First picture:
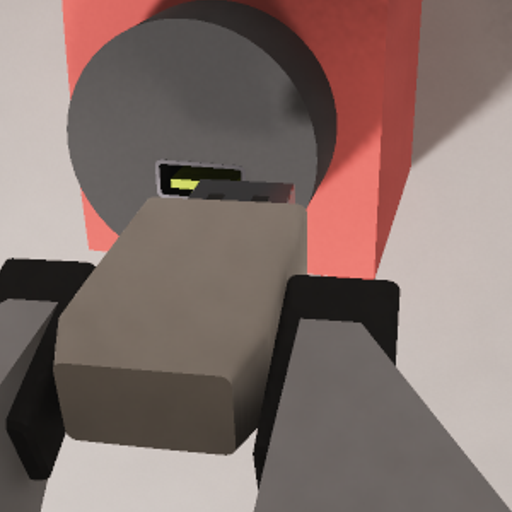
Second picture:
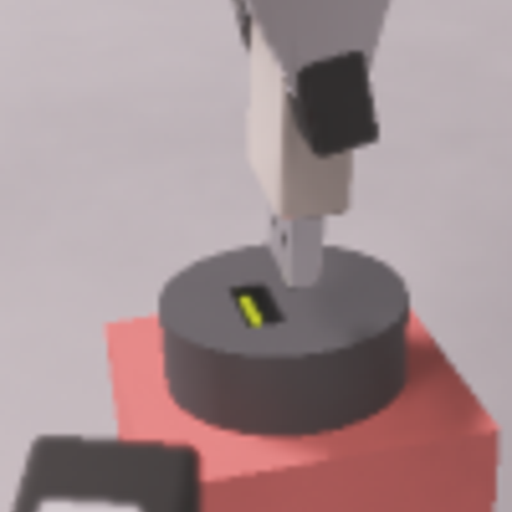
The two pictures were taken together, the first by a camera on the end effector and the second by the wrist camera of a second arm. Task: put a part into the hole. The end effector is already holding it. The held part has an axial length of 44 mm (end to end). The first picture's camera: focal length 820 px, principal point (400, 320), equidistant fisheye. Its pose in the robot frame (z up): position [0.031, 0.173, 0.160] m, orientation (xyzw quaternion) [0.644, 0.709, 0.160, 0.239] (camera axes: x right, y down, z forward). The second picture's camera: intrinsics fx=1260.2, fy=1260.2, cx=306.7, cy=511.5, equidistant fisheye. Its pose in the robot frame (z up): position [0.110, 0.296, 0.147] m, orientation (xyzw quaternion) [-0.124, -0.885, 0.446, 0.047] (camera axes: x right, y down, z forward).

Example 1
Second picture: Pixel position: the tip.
(294, 265)
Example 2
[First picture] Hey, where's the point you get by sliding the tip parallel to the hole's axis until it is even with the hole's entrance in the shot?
(270, 165)
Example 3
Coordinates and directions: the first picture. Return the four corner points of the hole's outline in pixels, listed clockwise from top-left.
(158, 163), (241, 169), (242, 201), (161, 194)
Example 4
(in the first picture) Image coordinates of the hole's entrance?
(200, 182)
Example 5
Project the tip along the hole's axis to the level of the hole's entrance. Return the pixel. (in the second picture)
(296, 333)
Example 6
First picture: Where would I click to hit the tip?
(247, 197)
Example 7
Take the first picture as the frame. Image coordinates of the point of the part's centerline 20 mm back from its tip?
(210, 271)
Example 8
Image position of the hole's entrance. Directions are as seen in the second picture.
(256, 304)
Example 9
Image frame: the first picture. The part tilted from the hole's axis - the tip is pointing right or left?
Left
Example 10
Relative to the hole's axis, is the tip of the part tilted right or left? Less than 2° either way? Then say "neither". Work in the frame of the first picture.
Left
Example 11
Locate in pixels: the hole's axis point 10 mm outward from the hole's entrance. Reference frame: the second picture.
(253, 242)
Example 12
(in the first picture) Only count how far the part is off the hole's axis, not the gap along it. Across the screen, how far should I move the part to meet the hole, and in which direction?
10 mm to the left
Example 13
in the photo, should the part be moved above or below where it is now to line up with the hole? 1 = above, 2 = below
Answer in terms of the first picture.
2
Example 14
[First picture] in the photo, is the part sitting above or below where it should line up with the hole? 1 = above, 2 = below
1
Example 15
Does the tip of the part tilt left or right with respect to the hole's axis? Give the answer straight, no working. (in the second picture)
Left
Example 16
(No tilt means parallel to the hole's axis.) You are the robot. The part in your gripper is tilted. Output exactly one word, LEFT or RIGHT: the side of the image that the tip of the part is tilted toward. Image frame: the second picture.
LEFT
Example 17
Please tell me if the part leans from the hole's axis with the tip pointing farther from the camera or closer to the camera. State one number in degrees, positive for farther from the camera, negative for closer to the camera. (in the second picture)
5.3
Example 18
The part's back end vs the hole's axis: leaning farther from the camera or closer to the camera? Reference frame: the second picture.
Closer
